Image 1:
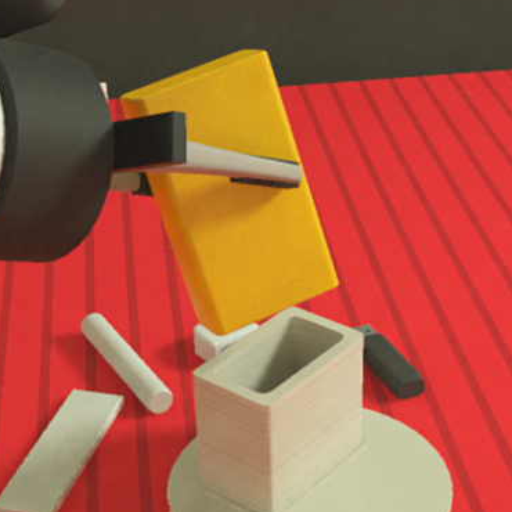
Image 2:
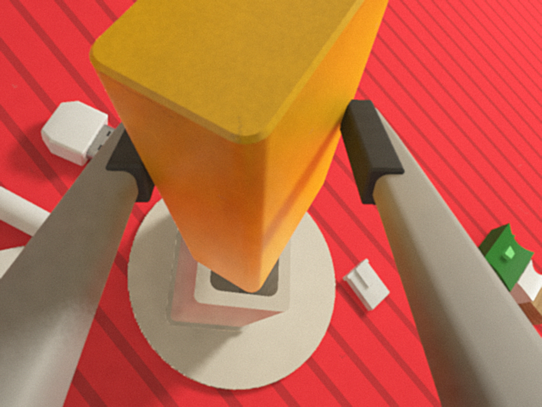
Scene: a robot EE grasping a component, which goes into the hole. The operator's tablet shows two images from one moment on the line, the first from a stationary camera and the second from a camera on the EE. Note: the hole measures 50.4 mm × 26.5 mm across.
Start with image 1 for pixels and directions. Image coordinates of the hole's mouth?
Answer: [279, 353]
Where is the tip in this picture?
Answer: [268, 304]
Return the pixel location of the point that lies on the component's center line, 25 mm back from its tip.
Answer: [247, 241]
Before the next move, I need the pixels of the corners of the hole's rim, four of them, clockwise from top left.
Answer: [209, 371], [292, 314], [347, 335], [265, 396]
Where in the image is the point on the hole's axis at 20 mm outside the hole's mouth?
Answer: [278, 307]
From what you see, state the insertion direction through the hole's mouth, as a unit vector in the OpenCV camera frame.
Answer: [0.04, 0.85, 0.53]
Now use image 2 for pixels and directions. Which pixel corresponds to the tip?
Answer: [261, 214]
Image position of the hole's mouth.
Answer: [248, 228]
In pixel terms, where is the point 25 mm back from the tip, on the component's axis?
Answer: [262, 181]
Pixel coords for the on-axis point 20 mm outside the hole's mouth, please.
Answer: [267, 210]
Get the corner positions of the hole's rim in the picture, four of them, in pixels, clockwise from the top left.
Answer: [221, 165], [281, 178], [277, 297], [208, 289]
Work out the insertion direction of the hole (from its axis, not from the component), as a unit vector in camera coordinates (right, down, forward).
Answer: [-0.38, 0.37, 0.85]
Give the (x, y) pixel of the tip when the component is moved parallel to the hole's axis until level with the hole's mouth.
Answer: [241, 233]
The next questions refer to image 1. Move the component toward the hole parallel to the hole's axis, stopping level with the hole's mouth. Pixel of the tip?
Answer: [270, 353]
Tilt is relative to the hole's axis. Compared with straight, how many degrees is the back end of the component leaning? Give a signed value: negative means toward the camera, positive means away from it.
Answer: +12.0°
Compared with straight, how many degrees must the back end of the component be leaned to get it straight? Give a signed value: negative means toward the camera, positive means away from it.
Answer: -12.0°
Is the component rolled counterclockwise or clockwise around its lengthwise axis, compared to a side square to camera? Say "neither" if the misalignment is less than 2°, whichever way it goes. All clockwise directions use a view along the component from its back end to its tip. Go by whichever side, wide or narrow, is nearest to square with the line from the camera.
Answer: Counterclockwise
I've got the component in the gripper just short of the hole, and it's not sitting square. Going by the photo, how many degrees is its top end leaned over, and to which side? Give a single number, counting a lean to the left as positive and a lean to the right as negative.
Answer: 16.1°
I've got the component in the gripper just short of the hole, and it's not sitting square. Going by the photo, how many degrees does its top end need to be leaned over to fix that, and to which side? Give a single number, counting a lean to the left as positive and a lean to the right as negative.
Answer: -16.1°
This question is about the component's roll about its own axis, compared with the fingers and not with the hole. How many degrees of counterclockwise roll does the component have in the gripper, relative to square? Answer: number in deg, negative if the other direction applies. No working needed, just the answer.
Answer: -30.7
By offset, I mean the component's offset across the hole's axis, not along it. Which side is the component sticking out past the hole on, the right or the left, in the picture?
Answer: left
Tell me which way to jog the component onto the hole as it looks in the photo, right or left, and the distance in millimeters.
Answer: Right, 3.6 millimeters
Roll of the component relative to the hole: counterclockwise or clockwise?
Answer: Clockwise
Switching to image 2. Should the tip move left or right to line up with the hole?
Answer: Right
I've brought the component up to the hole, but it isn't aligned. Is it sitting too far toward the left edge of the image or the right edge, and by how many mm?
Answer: The left edge, 2.8 mm
